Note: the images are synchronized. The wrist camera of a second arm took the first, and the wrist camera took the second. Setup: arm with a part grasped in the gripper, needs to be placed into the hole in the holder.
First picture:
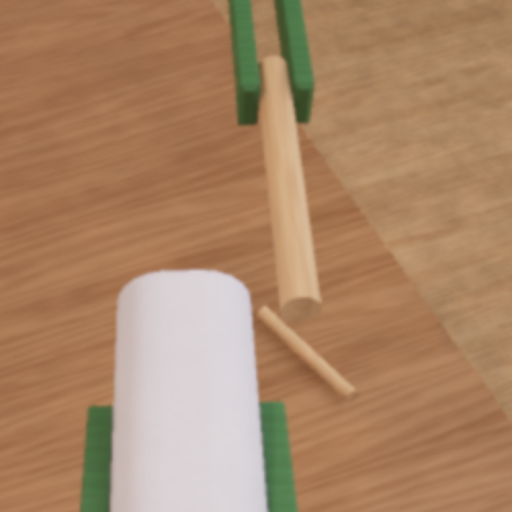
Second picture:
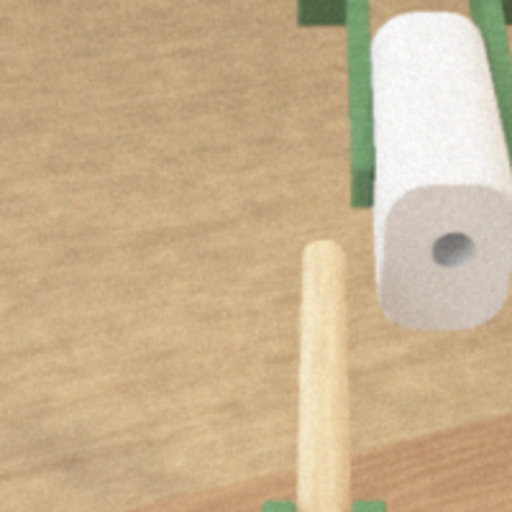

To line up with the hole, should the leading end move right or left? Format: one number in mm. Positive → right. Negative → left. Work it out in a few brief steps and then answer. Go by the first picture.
Leading end at [301, 309], hole at [178, 320]
Gap along the axis ≈ 1.8 mm
Pushed straight in, it lands at [302, 317]
Its miss has a component of 123.1 px right
Scale that way ≈ 5.66 px/mm
Offset = 123.1 / 5.66 = 21.7 mm
Final answer: -21.7
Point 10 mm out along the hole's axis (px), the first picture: [178, 278]
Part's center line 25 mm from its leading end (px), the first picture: [288, 210]
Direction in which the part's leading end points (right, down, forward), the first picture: [0.01, 0.82, -0.57]
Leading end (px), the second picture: [323, 257]
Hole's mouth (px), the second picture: [453, 250]
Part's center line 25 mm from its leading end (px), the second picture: [323, 357]
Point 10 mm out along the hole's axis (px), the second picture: [458, 287]
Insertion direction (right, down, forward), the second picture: [0.01, -0.73, 0.68]
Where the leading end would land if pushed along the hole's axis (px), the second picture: [323, 251]
